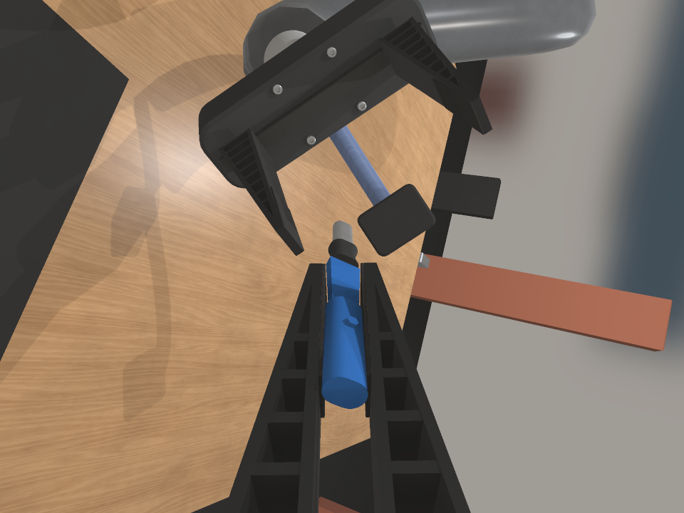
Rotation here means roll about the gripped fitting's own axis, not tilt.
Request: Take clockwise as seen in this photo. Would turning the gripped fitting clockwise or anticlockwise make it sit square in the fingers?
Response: Anticlockwise
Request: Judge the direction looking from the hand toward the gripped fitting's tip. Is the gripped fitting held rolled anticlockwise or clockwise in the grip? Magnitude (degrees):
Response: 27 deg clockwise
